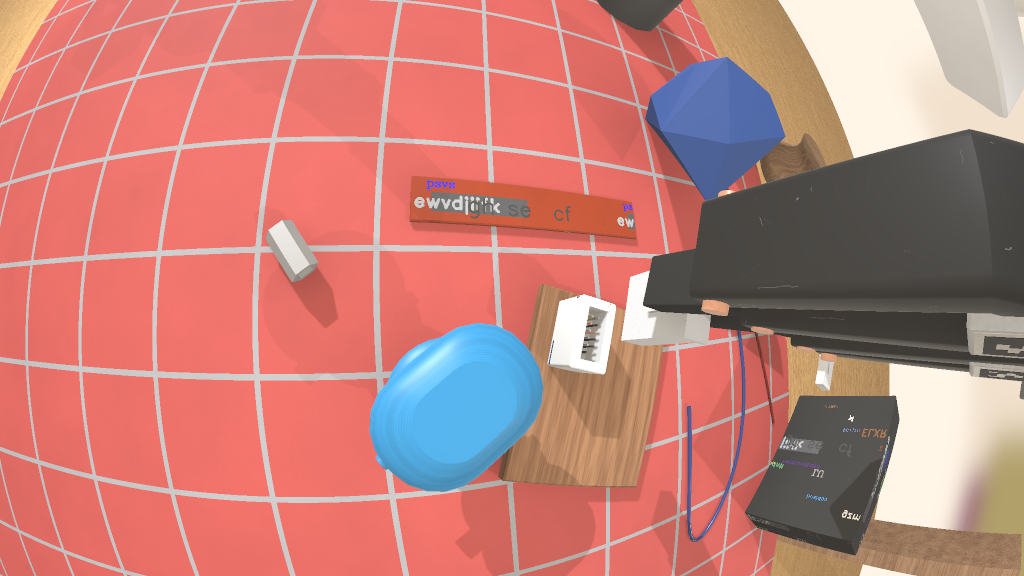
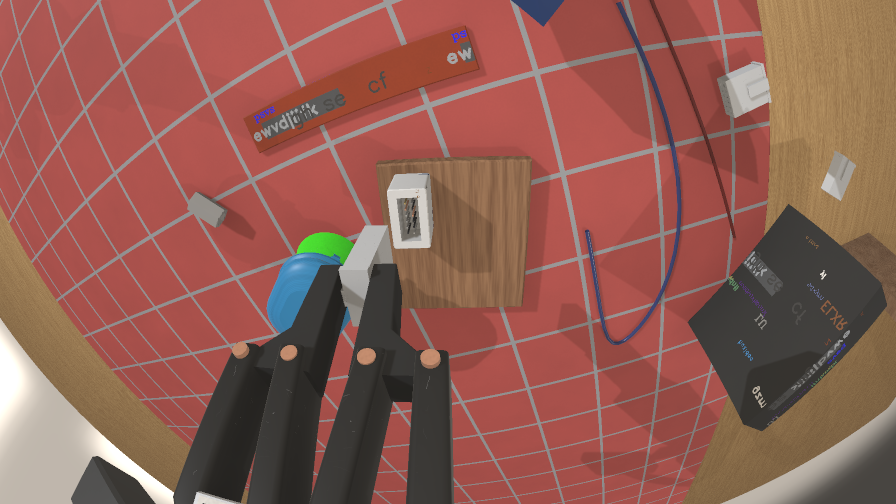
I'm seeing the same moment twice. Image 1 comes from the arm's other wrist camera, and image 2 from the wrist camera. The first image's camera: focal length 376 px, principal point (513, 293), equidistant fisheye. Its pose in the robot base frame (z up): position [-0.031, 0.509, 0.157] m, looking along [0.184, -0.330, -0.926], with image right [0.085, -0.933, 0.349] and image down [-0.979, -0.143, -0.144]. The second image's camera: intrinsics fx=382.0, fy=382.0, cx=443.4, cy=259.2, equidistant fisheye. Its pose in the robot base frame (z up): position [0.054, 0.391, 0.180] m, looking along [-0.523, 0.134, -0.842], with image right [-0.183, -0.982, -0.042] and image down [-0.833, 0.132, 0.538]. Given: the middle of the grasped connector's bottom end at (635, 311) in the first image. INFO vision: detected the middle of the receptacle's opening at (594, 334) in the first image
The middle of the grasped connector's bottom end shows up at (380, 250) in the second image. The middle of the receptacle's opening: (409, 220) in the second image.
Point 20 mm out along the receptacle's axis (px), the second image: (403, 242)
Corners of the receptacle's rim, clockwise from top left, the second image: (396, 198), (417, 197), (421, 241), (401, 241)
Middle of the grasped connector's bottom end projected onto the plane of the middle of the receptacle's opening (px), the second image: (394, 211)
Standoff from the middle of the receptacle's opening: 33 mm
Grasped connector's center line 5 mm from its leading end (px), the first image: (645, 309)
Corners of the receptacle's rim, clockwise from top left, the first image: (589, 305), (608, 311), (599, 363), (580, 358)
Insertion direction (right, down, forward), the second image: [0.04, -0.54, 0.84]
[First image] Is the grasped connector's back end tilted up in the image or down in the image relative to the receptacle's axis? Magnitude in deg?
1 degree up
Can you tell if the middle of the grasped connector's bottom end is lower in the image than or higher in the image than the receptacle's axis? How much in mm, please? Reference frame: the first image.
6 mm higher
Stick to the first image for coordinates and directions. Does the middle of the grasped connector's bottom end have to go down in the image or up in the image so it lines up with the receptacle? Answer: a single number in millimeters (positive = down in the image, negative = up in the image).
+6
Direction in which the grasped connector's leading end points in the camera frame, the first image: [-0.31, 0.15, 0.94]
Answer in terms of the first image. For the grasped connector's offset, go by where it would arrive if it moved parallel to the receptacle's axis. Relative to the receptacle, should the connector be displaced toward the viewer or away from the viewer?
Away from the viewer
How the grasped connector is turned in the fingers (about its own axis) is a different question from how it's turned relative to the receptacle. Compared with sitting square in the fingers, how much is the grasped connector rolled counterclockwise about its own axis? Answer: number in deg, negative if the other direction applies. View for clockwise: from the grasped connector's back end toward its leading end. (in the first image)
0
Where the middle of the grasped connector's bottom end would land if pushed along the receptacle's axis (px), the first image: (583, 320)
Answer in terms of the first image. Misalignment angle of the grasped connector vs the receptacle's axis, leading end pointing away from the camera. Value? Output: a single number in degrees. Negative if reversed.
+3
